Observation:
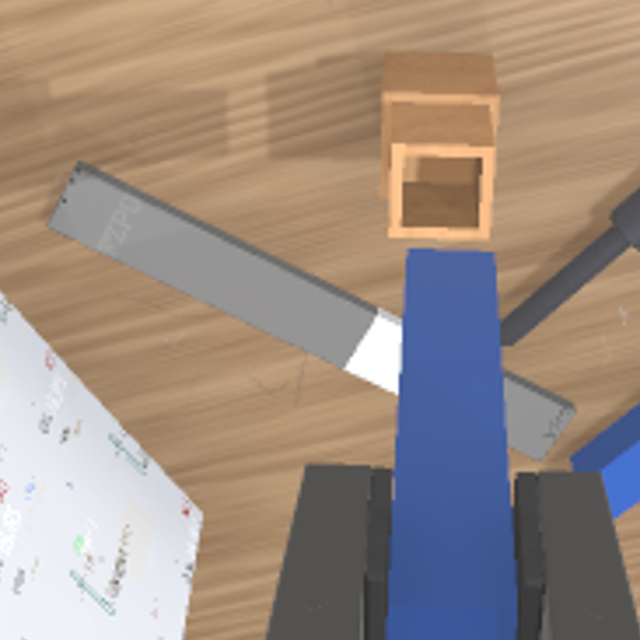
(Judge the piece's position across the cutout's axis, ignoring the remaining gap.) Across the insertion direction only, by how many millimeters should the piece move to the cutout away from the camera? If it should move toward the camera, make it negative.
+2.5 mm
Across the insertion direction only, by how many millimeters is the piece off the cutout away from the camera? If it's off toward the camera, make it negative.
-2.5 mm
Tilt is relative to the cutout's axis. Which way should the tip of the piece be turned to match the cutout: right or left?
Left
